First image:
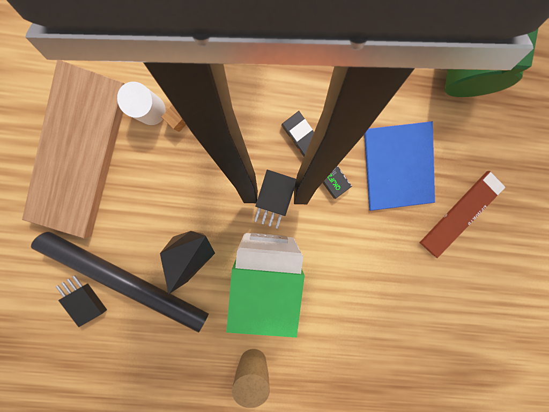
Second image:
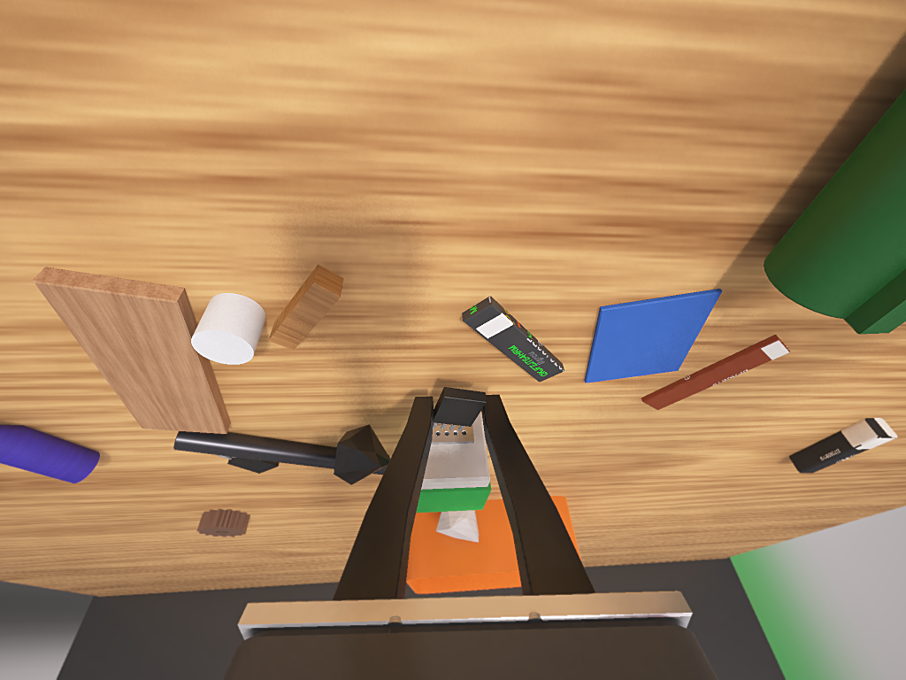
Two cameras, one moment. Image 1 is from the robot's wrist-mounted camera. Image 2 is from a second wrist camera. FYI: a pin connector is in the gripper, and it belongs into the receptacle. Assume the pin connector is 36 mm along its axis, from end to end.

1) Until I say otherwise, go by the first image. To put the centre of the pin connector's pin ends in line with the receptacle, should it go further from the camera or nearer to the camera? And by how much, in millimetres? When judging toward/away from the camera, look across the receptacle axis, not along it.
further, 1 mm
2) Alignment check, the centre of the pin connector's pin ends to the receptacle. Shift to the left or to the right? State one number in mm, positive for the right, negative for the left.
3
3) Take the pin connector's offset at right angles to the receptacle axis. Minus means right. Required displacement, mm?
-3 mm
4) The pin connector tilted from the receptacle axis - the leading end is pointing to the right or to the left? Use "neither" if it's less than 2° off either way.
left
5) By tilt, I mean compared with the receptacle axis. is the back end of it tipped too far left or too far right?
right
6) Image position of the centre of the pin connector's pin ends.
(265, 224)
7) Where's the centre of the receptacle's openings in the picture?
(269, 236)
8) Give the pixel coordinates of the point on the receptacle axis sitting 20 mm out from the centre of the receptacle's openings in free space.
(272, 207)
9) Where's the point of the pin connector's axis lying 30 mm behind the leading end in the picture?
(279, 183)
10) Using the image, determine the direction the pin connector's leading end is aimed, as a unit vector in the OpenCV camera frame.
[-0.31, 0.95, 0.10]
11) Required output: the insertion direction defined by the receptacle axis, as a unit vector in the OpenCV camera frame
[-0.10, 0.99, 0.12]
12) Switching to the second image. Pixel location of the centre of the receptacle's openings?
(451, 433)
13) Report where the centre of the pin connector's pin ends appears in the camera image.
(446, 428)
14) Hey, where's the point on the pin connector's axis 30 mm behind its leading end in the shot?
(462, 400)
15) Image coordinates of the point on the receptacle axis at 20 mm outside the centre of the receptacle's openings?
(453, 416)
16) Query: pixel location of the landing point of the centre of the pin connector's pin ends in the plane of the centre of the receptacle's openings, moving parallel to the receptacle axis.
(446, 434)
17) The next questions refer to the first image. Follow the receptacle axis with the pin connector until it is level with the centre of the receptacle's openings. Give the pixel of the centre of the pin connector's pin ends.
(264, 235)
